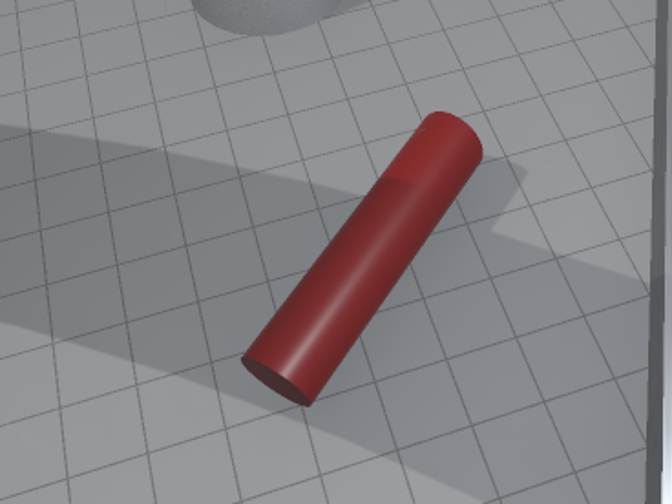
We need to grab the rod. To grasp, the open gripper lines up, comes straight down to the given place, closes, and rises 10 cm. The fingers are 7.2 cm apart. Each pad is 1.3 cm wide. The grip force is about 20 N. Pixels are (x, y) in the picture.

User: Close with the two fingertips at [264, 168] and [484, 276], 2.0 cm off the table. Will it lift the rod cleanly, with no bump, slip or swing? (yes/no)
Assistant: no
